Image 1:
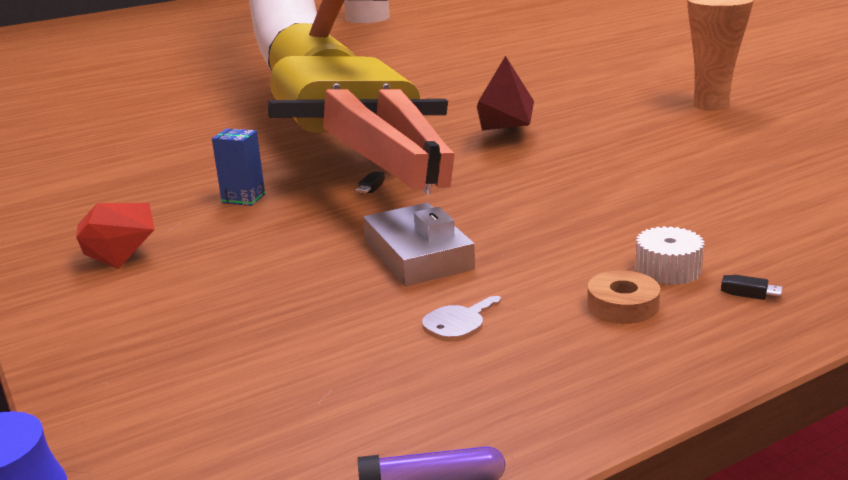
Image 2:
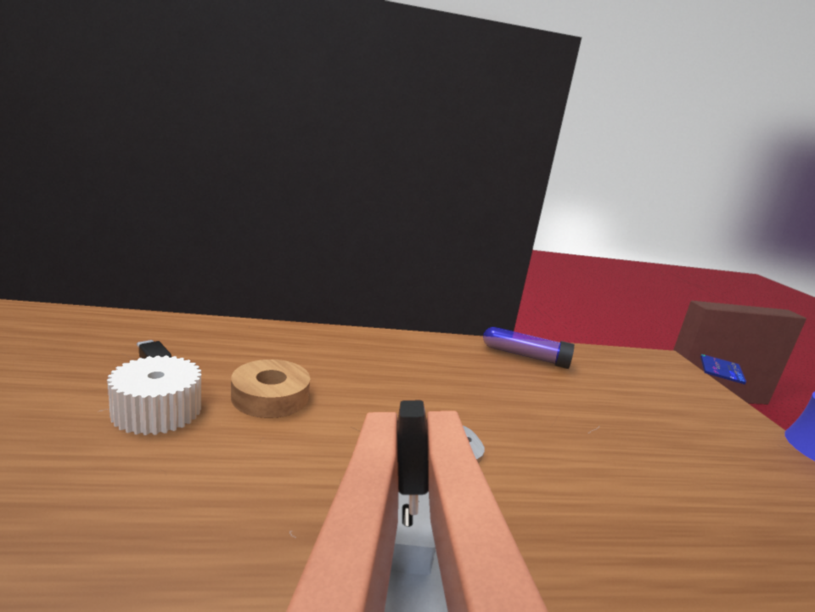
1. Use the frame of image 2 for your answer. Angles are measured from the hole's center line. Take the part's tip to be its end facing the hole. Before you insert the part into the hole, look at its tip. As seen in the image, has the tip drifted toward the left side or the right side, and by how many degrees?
The right side, 9 degrees

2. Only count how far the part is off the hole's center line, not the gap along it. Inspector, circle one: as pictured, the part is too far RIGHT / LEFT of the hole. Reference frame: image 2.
Right

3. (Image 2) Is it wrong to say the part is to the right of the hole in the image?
No

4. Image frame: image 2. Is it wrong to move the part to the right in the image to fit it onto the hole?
Yes

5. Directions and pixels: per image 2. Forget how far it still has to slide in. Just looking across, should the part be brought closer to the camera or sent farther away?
farther away

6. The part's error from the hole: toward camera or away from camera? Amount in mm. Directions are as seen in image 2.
Toward camera, 8.2 mm.

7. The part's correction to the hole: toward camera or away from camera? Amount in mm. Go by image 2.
Away from camera, 8.2 mm.
